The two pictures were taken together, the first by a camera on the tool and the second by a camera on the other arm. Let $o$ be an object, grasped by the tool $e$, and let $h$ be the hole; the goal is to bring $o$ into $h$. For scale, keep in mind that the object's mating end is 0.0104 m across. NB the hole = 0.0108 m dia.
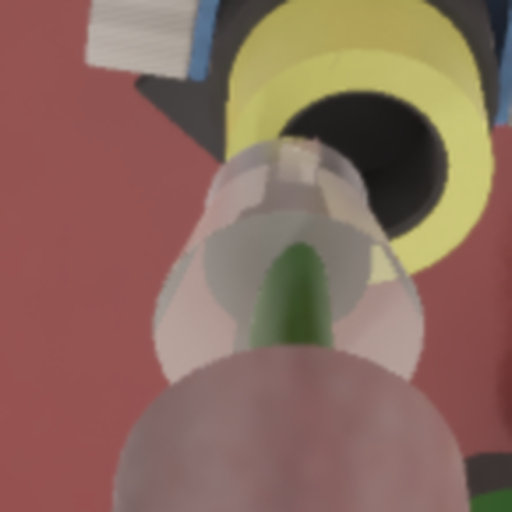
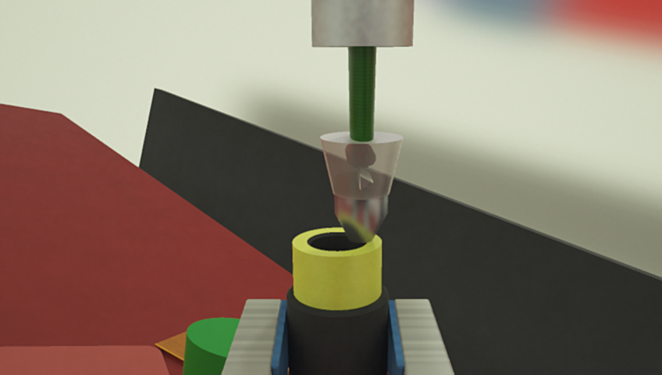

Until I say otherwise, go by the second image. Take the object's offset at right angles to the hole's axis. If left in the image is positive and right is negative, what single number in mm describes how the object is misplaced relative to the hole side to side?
-4.7 mm
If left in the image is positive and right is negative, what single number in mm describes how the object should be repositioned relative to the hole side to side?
+4.7 mm
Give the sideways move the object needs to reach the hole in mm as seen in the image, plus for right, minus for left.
-4.7 mm
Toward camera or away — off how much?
0.8 mm away from the camera.
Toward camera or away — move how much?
0.8 mm toward the camera.
